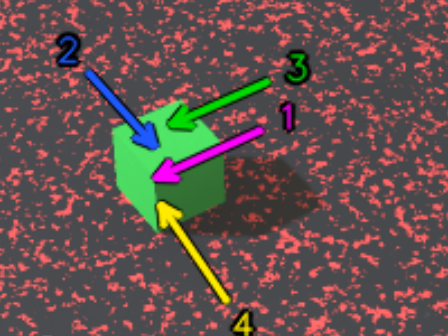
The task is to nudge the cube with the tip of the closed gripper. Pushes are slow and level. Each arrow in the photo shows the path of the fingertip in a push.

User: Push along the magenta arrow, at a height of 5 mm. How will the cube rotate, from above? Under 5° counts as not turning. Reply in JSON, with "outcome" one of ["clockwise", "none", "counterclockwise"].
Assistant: {"outcome": "counterclockwise"}
